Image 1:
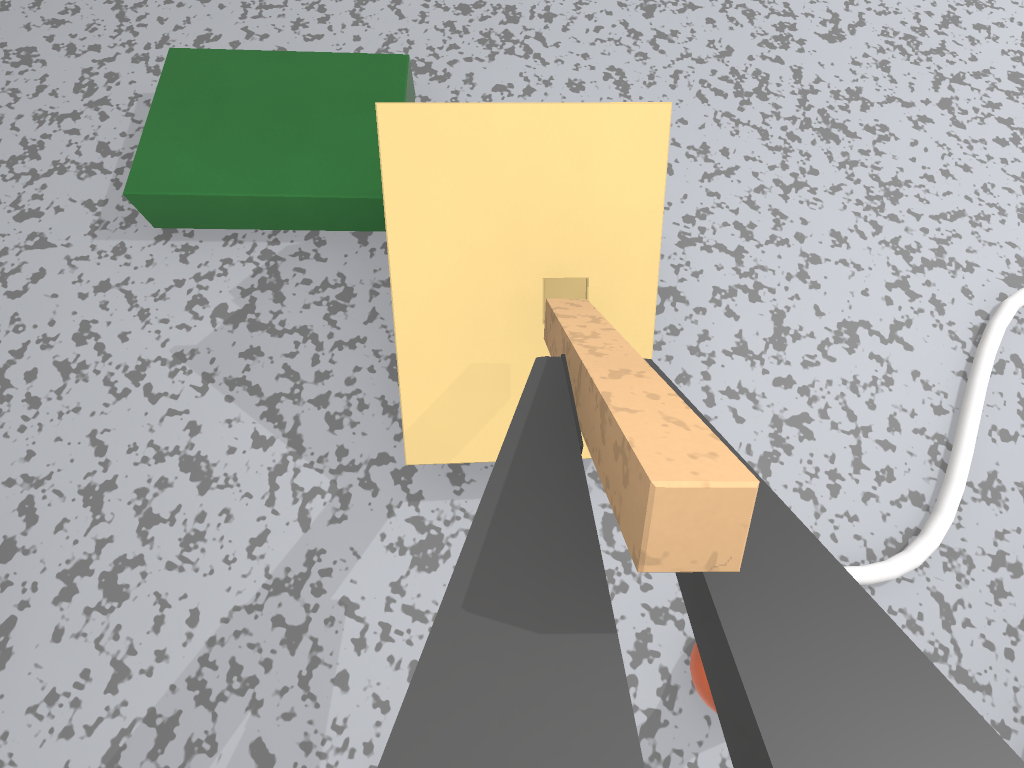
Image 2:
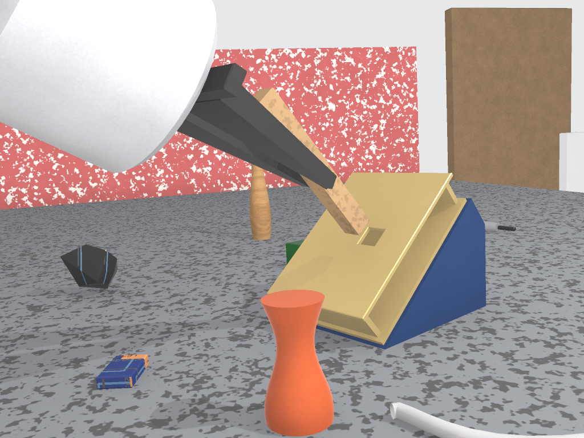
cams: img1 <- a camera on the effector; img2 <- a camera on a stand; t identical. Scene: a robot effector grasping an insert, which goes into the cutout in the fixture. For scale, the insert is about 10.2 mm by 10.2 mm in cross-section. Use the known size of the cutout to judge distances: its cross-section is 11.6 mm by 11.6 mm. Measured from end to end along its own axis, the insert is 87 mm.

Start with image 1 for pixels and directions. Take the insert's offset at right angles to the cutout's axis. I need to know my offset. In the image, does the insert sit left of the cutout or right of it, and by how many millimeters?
Left of it, 2 mm

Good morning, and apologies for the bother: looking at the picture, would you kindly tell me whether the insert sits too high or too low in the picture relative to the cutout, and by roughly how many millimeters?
Too low, by 3 mm

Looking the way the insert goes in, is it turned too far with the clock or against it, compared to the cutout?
With it

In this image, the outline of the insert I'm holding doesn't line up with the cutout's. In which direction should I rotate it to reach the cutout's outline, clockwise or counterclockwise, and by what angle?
Counterclockwise, 3°.
